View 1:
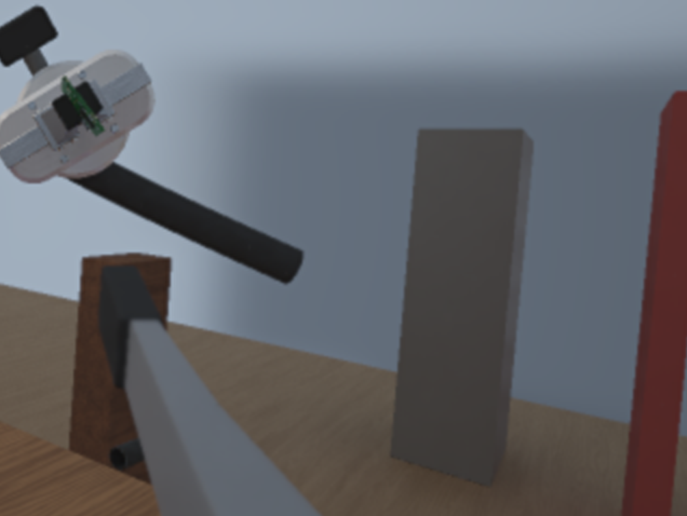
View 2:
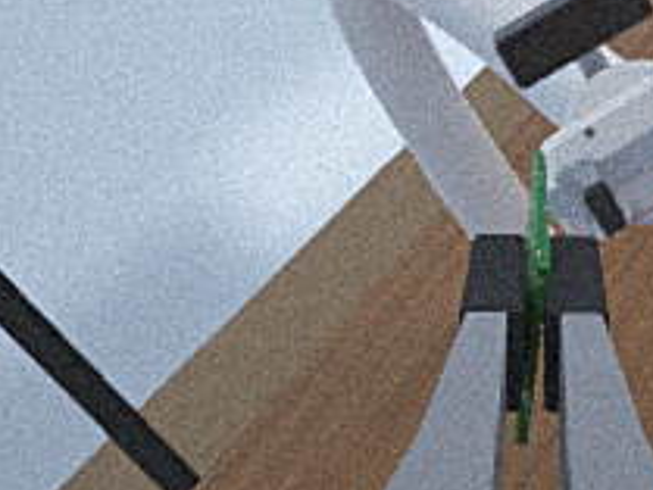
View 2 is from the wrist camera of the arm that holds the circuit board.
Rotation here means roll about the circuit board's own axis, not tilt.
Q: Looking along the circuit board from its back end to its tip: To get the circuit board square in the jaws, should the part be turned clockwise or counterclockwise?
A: Counterclockwise
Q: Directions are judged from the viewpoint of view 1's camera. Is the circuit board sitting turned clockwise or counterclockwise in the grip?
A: Counterclockwise
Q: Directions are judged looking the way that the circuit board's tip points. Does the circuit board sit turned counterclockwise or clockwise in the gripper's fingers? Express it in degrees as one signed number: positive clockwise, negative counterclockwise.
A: 6
